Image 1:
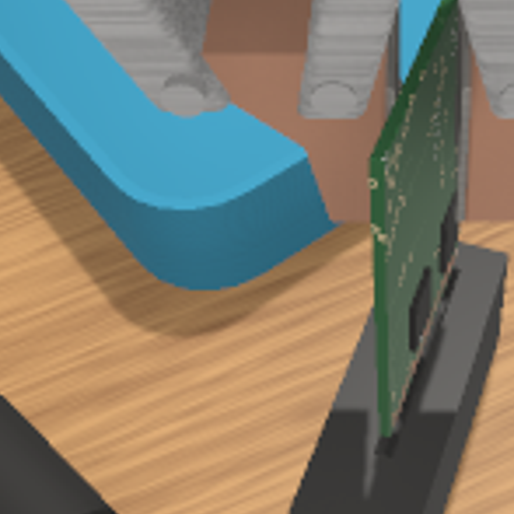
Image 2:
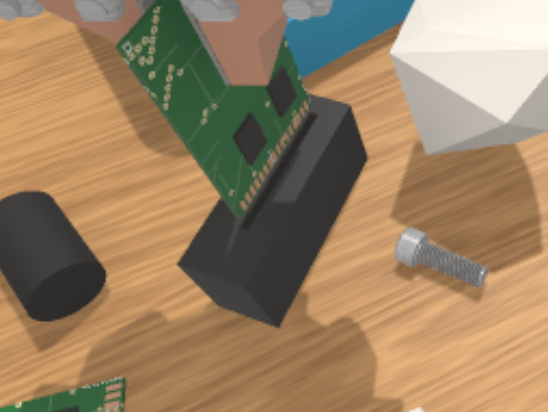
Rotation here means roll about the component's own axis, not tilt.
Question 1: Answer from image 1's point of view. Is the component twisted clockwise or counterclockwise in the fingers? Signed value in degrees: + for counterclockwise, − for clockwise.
-17

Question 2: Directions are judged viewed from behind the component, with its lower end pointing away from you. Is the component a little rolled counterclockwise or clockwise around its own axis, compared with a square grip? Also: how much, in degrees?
clockwise, 17°

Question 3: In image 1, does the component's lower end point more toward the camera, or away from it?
away

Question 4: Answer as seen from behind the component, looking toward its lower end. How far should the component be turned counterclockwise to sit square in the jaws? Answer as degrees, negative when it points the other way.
17

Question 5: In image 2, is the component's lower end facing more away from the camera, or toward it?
away

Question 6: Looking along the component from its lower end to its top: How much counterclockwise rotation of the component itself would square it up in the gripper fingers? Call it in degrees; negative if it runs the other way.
-17
